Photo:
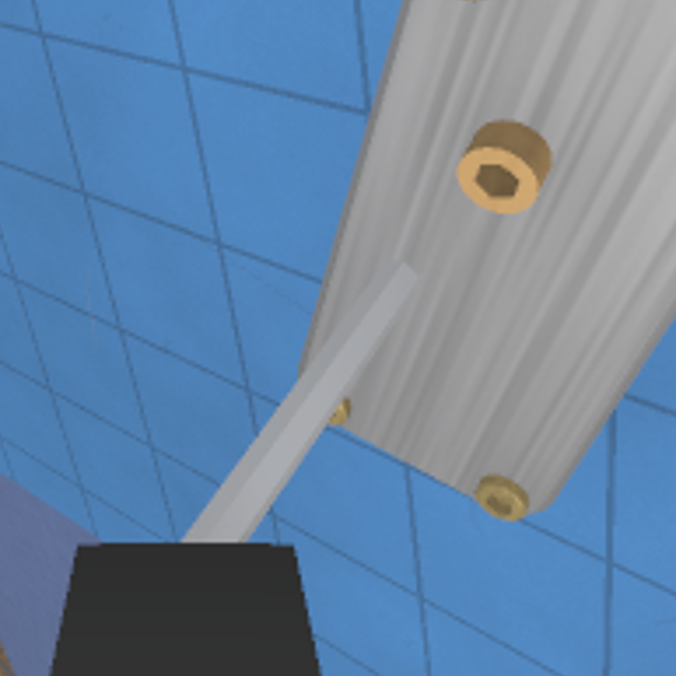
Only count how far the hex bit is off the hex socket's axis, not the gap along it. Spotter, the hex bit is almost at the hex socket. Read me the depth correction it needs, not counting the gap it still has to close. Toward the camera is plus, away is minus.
+3 mm
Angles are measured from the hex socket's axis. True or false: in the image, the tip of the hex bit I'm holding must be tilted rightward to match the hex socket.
False
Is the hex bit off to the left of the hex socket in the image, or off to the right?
It's off to the left.
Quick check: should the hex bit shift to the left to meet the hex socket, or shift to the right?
It should shift to the right.
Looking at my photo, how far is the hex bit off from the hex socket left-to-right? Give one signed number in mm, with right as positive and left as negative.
-3 mm
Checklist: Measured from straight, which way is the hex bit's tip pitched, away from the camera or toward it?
The tip is pitched 1.8° toward the camera.
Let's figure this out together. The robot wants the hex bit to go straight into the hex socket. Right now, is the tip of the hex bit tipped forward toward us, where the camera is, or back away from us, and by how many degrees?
Forward toward us, 1.8 degrees.
